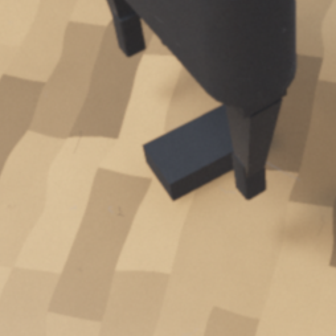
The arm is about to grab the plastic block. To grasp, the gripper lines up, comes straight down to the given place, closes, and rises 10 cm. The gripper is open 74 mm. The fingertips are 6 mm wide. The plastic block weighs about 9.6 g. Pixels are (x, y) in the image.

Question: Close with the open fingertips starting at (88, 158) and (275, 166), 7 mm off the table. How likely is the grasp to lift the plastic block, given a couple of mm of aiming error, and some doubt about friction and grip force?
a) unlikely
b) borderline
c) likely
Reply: b
